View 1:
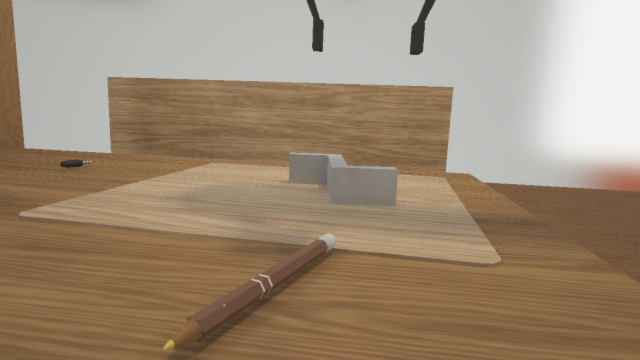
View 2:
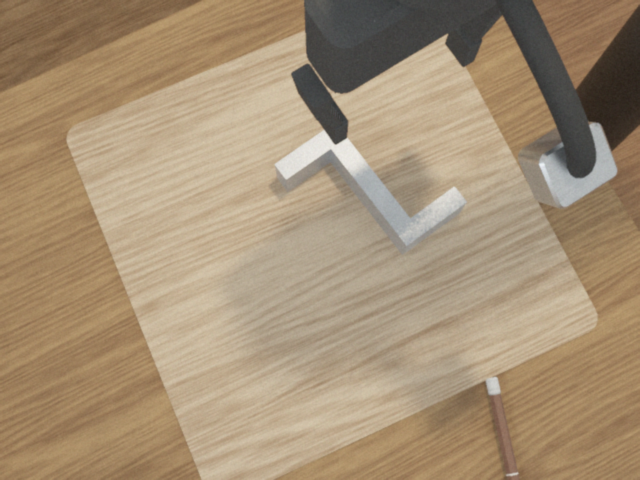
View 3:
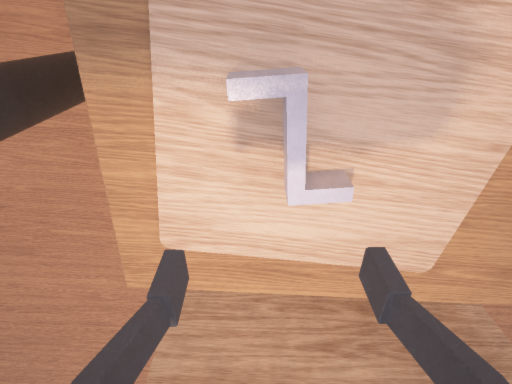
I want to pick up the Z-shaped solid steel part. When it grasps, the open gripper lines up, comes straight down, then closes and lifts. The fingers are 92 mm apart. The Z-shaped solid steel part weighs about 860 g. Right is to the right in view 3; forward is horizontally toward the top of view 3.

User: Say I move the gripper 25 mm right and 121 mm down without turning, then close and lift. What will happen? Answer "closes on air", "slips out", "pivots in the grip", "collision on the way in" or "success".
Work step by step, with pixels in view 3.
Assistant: Open fingertips: (242, 164) and (344, 162)
Their height above the table: 25 mm
Way in: clear.
The fingers overlap it by 9 mm from their tips.
Width at the pads: 16 mm
Once gripped, the pads press on it head-on.
Weight: about 860 g
Center of mass: (294, 140), 18 mm horizontally from the middle of where it's gripped
The pads can hold that.
Answer: success
